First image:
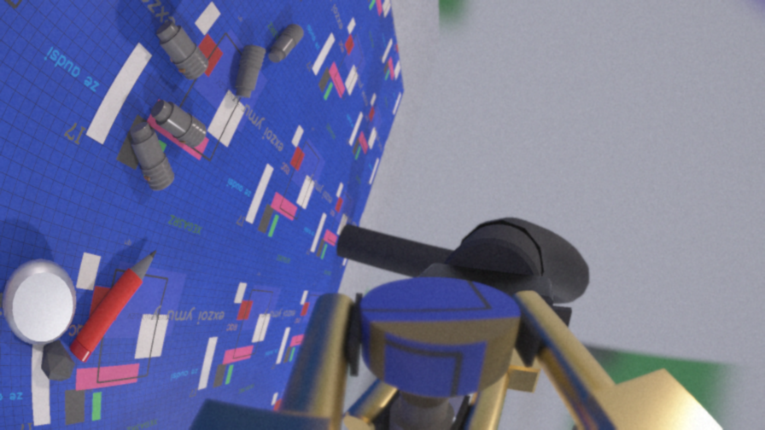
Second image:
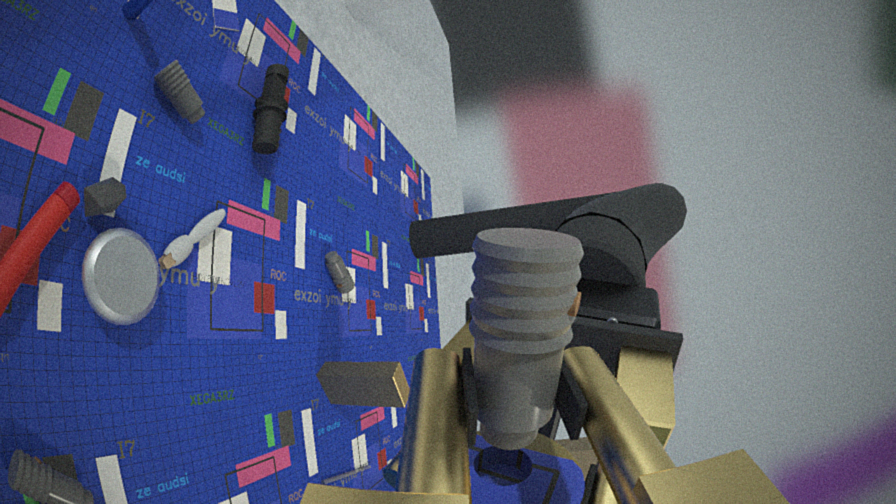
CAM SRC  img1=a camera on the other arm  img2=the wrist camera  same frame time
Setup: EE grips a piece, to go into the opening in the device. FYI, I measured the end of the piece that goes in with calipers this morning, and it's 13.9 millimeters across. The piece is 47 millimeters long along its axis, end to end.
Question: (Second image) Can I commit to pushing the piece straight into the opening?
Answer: Yes. It's lined up and straight, so guide it straight in.
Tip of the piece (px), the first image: x=424, y=392
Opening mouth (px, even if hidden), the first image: x=428, y=359
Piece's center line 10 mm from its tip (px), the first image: x=421, y=417
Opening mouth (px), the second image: x=503, y=464
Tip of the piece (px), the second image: x=508, y=431
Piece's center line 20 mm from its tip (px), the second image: x=517, y=360
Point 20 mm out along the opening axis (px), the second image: x=512, y=404
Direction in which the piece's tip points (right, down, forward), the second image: [-0.02, 0.97, 0.24]
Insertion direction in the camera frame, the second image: [-0.02, 0.97, 0.24]
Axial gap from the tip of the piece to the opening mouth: 11.7 mm
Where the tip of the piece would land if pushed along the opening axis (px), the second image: x=503, y=464
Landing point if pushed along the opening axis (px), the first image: x=428, y=359
